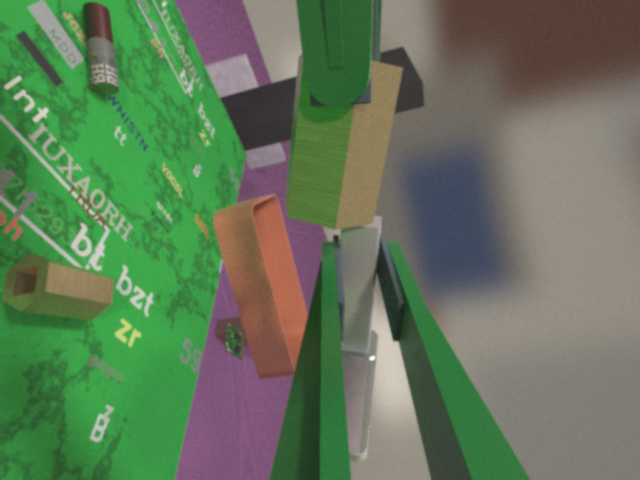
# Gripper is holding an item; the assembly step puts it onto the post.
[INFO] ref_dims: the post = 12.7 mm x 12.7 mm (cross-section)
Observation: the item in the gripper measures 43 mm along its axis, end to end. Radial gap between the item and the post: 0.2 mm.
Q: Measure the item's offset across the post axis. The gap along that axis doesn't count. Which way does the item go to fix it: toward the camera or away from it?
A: Away from the camera, 7.4 mm.
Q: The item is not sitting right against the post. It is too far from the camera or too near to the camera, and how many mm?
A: Too near to the camera, by 7.4 mm.
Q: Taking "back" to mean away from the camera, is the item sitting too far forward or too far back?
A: too far forward
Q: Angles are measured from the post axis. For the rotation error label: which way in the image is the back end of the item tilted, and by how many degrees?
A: Right, 5.6°
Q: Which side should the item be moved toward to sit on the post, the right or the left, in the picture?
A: right
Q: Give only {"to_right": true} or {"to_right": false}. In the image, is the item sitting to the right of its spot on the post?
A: {"to_right": false}
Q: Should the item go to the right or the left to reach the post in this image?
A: The right
